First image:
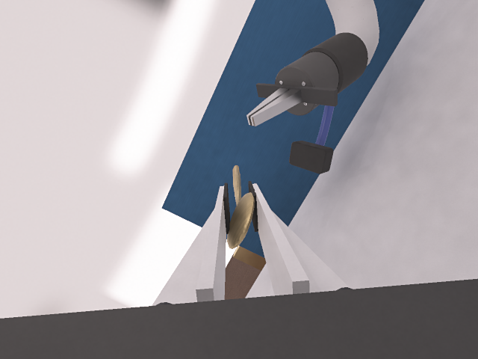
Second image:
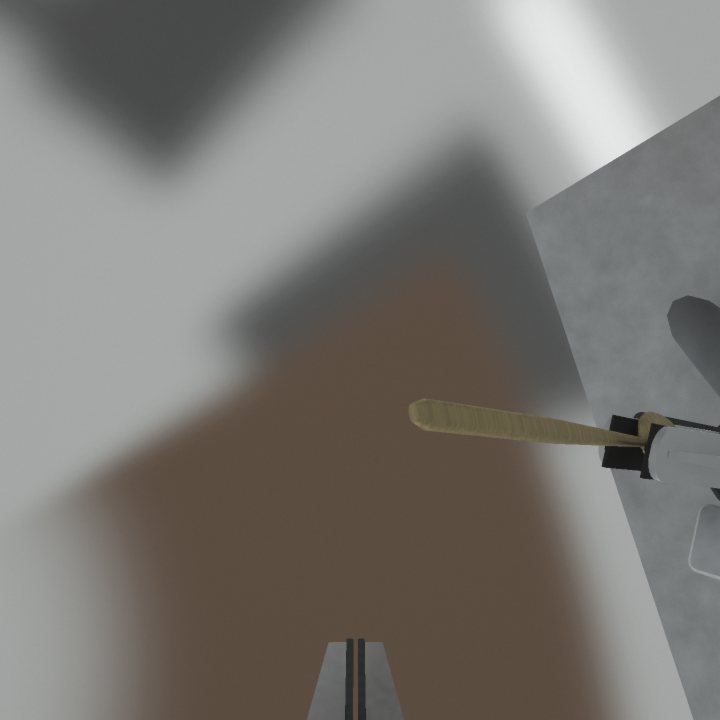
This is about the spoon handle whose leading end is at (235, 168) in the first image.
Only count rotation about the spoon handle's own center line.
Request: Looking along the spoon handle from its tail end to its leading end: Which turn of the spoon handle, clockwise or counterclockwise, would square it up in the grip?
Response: counterclockwise
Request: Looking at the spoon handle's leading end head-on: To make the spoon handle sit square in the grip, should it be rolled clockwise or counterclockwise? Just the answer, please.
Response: clockwise
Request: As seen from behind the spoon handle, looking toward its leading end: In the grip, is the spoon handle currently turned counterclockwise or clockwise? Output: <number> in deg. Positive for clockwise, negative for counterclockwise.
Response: 31
